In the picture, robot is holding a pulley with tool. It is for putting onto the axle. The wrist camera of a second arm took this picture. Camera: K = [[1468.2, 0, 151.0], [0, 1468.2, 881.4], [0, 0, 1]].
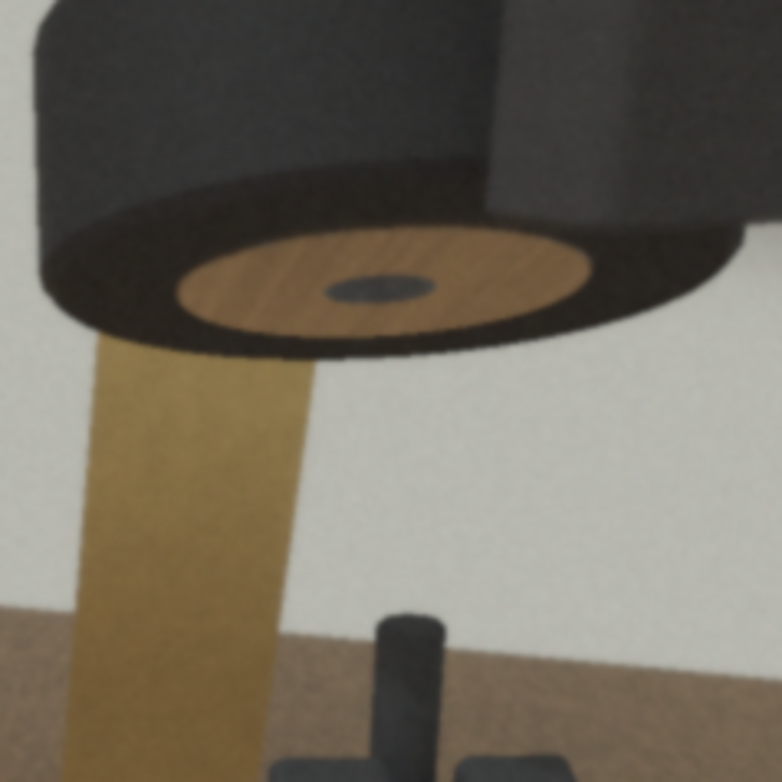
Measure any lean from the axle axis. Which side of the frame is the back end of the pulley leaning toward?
Left
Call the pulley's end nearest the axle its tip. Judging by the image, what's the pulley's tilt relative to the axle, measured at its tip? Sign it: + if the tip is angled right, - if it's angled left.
3°
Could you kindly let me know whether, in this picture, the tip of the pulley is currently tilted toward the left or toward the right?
The tip is tilted toward the right.
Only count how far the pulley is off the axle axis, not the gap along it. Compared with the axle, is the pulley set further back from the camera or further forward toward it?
Further forward
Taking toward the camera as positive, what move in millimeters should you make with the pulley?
-14.4 mm
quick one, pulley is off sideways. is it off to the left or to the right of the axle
to the left
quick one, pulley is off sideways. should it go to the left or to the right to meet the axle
to the right
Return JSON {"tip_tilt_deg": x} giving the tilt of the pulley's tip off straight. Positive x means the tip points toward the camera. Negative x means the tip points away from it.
{"tip_tilt_deg": 16}
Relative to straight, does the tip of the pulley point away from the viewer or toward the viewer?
toward
